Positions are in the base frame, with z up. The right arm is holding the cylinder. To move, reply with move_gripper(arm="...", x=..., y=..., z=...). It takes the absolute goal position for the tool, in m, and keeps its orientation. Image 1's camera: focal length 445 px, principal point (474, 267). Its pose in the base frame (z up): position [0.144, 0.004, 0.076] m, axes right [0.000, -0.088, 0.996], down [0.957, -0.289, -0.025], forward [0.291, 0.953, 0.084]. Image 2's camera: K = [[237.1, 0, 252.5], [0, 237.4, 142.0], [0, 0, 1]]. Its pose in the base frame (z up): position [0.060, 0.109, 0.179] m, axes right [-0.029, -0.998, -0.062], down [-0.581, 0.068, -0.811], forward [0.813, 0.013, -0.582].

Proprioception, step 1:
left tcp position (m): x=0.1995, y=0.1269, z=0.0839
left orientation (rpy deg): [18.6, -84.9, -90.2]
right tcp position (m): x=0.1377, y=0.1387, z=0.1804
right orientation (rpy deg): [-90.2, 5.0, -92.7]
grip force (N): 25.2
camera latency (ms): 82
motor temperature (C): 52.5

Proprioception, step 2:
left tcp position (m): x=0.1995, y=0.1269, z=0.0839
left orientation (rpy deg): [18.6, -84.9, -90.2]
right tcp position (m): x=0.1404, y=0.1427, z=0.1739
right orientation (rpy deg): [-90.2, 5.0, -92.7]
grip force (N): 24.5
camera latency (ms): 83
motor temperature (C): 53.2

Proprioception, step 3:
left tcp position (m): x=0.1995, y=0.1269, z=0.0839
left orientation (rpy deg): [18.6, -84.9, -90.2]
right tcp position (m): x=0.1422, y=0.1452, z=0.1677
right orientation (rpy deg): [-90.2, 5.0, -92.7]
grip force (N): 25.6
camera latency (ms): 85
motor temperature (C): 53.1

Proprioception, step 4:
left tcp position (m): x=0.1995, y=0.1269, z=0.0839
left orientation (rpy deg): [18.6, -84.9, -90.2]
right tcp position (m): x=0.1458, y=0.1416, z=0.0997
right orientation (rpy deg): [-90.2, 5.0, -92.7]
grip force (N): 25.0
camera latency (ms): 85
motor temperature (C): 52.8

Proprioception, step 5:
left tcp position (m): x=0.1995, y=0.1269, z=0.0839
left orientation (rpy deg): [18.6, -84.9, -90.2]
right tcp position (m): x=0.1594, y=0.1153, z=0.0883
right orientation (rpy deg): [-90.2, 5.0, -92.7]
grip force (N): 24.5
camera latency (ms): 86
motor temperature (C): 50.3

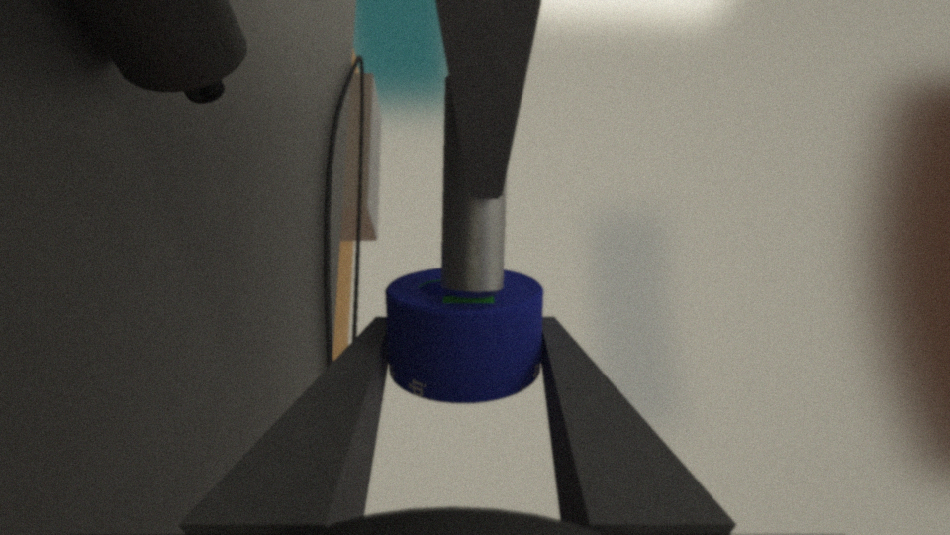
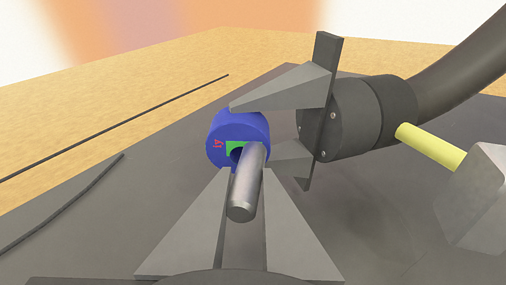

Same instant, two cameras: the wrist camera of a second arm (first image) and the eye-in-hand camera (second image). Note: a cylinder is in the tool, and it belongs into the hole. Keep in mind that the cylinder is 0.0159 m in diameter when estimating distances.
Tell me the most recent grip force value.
24.5 N

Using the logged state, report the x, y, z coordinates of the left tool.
x=0.1995, y=0.1269, z=0.0839
